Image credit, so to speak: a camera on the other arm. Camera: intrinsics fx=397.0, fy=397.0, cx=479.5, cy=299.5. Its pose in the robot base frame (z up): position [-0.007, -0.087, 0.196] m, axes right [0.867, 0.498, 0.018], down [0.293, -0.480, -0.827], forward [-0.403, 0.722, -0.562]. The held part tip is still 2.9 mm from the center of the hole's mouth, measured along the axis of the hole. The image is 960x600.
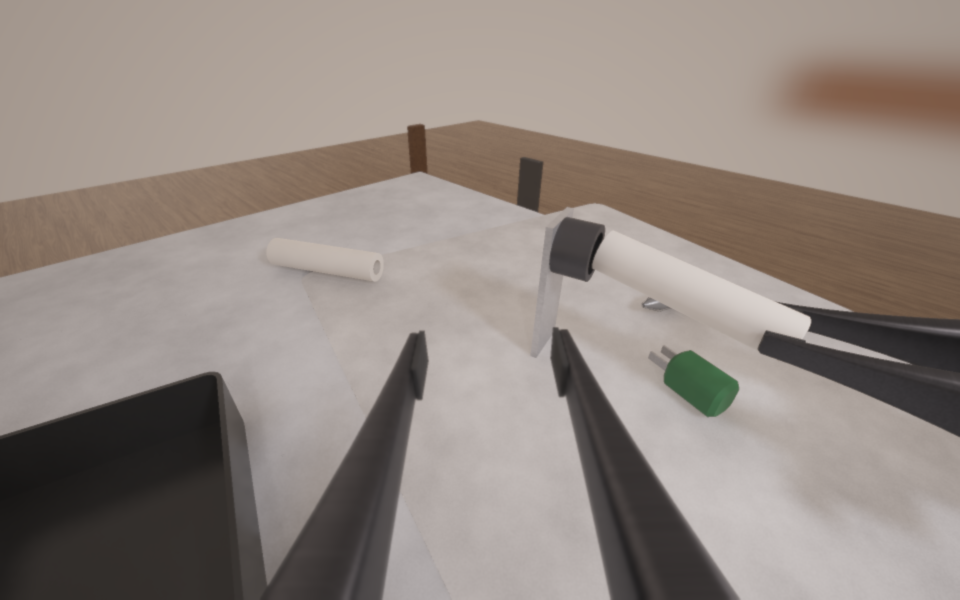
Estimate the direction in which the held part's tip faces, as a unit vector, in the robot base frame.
[-0.98, 0.16, 0.14]

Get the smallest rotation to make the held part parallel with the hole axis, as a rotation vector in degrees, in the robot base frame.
[0, -8, 9]

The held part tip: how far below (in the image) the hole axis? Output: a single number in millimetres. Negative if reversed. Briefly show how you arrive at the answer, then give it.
Tip at (603, 250), hole at (595, 253)
Gap along the axis ≈ 2.9 mm
Pushed straight in, it lands at (599, 249)
Its miss has a component of 5.6 px toward the top of the picture
Scale that way ≈ 1.64 px/mm
Offset = 5.6 / 1.64 = 3.4 mm
=> -3.4

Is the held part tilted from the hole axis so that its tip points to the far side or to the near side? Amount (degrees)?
5° to the far side

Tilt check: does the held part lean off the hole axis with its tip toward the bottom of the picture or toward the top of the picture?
up

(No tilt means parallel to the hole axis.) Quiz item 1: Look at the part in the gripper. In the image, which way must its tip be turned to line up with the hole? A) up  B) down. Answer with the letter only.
B

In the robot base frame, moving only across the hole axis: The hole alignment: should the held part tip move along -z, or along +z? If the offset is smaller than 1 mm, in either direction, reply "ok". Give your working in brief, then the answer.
Move toward the bottom of the picture ≈ 3.4 mm, along [0.00, -0.44, -0.90]
Move to the far side ≈ -7.0 mm, along [0.00, 0.90, -0.44]
z: 3.4 × -0.9 + -7.0 × -0.44 = 0.0 mm
=> ok

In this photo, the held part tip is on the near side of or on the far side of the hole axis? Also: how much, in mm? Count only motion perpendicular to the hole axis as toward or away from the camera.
Can't tell exactly from this view: somewhere between 5.0 mm to the near side and 10.0 mm to the far side. I'd look again from closer, or from another side.

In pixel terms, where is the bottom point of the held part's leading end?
(593, 269)

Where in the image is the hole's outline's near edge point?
(591, 253)

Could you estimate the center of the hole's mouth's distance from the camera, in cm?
25.6 cm

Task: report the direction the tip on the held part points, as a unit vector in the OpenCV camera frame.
[-0.77, -0.48, 0.43]

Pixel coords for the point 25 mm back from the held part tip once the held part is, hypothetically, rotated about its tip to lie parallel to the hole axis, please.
(644, 260)
